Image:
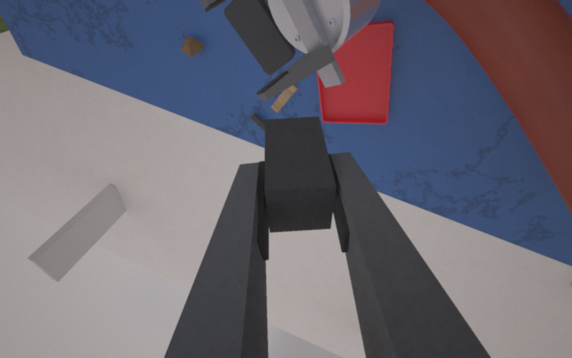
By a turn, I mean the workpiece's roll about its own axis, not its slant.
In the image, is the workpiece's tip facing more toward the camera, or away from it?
away

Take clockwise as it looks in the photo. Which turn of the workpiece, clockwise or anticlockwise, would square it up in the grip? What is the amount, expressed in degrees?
anticlockwise, 4°
